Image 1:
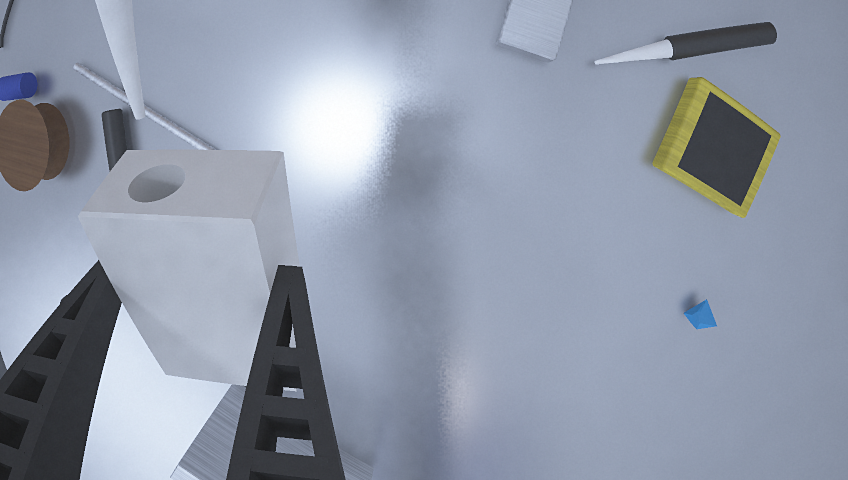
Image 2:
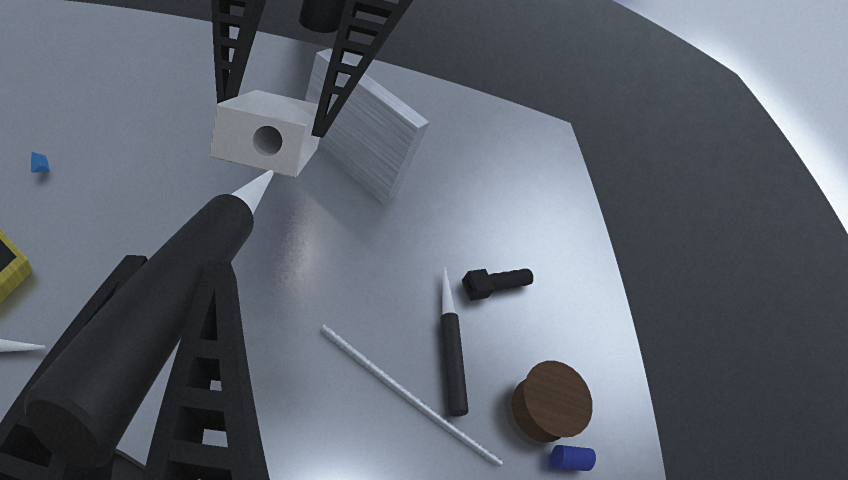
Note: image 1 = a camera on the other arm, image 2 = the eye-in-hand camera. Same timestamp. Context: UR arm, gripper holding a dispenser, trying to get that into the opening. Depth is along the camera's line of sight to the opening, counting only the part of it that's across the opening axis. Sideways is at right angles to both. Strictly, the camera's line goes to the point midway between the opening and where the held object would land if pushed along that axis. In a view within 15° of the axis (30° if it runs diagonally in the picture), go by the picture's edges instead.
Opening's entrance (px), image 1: [156, 182]
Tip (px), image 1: [140, 116]
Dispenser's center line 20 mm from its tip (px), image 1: [116, 14]
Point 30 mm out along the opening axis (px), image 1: [114, 21]
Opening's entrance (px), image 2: [267, 141]
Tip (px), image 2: [270, 172]
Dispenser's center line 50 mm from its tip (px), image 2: [224, 224]
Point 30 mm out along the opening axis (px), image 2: [242, 160]
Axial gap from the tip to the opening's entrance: 9 mm
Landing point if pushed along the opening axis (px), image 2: [276, 166]
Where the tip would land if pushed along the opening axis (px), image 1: [151, 155]
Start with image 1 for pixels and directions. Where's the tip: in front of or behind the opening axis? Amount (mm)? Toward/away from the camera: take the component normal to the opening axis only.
Behind, 10 mm
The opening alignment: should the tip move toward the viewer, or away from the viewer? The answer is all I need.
Toward
